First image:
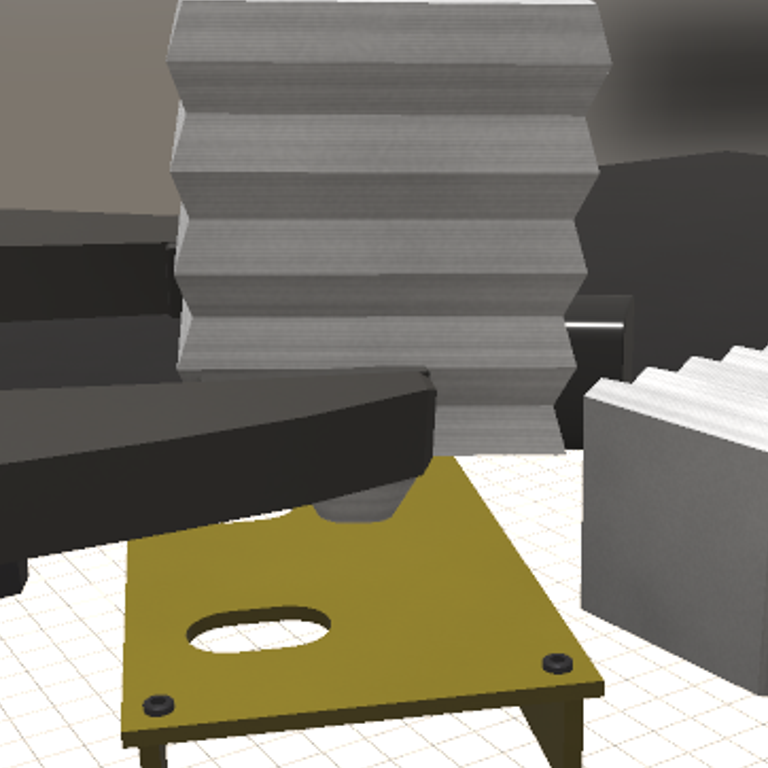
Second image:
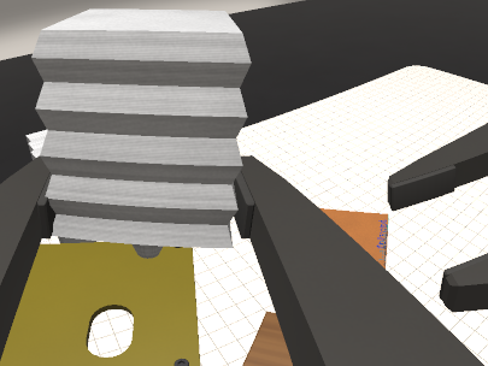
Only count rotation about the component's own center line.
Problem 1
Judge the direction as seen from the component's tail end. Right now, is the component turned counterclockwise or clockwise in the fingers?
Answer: clockwise
